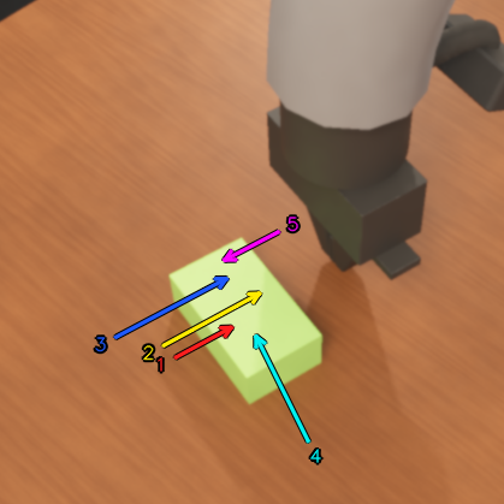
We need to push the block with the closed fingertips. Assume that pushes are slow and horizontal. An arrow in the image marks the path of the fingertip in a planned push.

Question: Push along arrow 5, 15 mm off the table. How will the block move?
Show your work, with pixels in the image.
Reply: The push goes from (278, 232) to (224, 259).
In the image, it goes mostly left.
The center of mass is at (245, 318).
The push's line passes above the center of mass.
Pushing left, above the center of mass, turns it counterclockwise.
Answer: It slides, and turns counterclockwise by about 20° (seen from above).
